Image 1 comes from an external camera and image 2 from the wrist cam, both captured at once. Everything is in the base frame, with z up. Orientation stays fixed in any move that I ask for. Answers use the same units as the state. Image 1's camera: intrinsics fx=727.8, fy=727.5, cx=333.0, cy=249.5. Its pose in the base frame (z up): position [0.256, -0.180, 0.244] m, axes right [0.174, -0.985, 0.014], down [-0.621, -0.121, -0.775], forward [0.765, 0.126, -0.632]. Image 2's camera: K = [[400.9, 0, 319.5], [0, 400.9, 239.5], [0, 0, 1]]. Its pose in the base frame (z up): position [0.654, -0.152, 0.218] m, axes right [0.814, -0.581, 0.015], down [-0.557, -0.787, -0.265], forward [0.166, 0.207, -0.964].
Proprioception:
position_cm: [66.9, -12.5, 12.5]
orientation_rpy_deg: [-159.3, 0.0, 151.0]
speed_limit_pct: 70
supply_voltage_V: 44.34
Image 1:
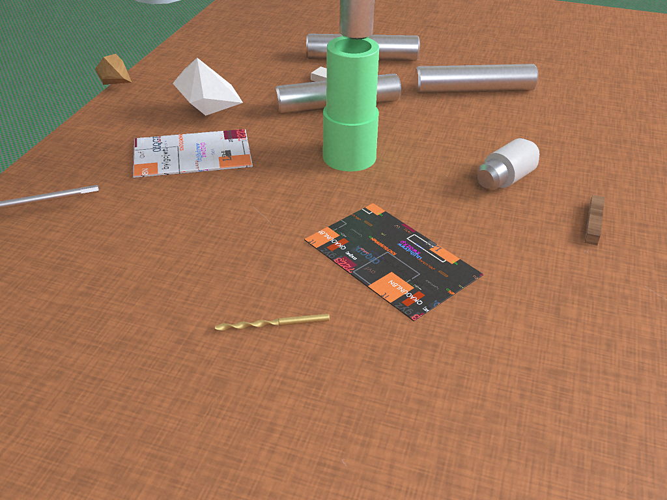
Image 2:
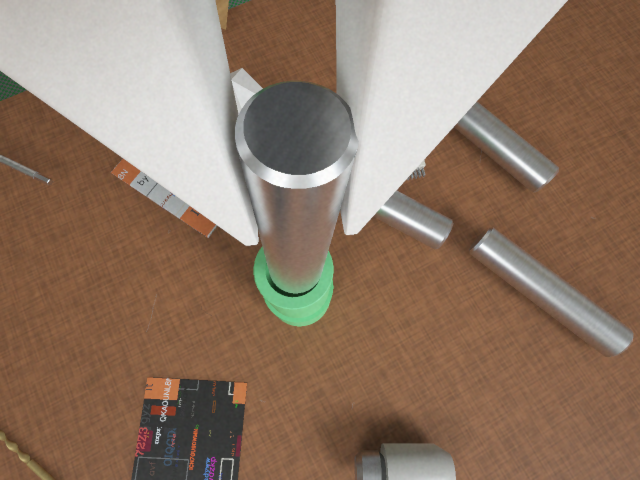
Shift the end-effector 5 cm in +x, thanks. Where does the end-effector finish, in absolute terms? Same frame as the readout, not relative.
[71.9, -12.5, 12.5]
